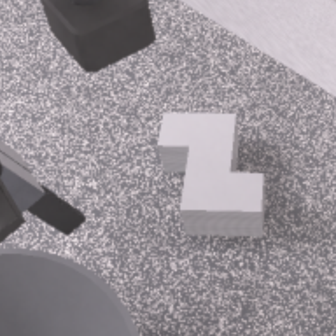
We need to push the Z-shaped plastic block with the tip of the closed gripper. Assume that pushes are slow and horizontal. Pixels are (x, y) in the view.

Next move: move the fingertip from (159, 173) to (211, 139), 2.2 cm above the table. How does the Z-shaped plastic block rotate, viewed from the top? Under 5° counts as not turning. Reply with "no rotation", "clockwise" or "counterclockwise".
clockwise
